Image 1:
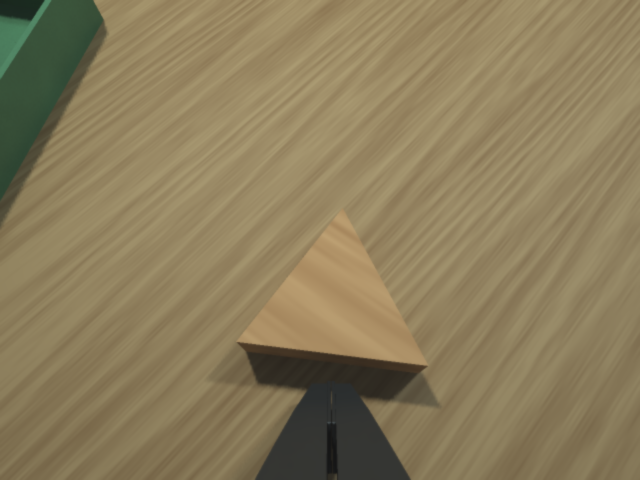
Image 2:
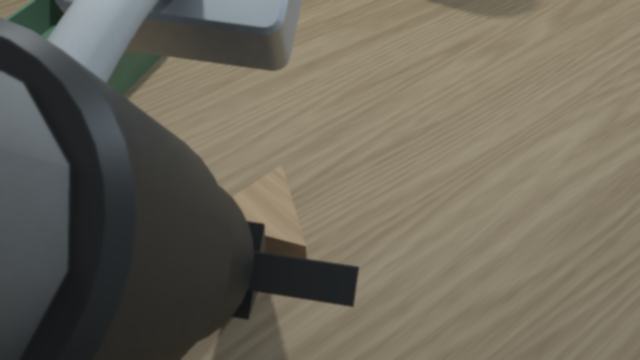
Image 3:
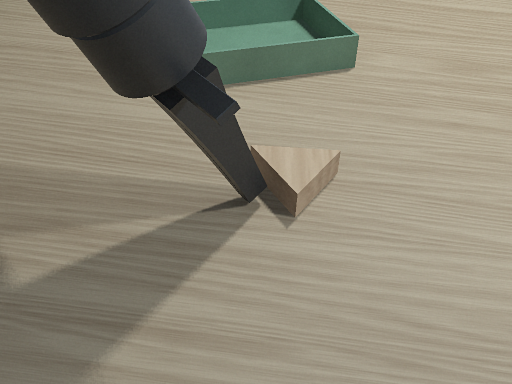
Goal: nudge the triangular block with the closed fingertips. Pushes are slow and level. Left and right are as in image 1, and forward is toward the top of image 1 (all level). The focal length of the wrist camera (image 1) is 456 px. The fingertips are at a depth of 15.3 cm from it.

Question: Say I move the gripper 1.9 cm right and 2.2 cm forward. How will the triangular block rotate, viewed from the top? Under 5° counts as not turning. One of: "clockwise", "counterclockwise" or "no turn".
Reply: counterclockwise
